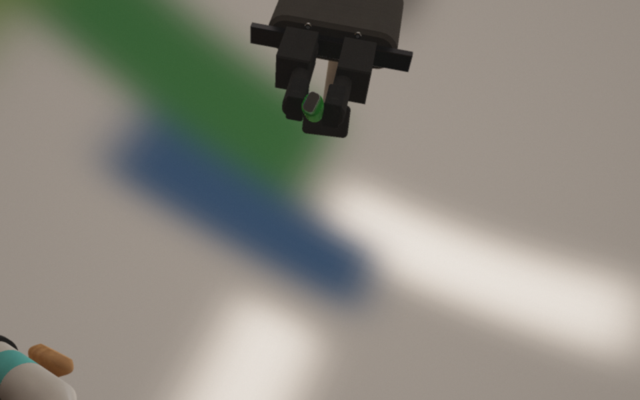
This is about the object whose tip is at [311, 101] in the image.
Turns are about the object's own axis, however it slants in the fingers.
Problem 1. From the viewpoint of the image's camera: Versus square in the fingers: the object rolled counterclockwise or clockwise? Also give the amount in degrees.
Clockwise, 16 degrees
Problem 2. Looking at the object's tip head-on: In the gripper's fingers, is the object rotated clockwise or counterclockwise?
Clockwise
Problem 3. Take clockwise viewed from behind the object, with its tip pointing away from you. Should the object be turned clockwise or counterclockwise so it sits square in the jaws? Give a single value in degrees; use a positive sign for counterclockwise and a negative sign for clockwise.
-16
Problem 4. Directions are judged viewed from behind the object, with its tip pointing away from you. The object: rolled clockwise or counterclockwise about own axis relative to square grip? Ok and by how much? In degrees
Counterclockwise, 16 degrees
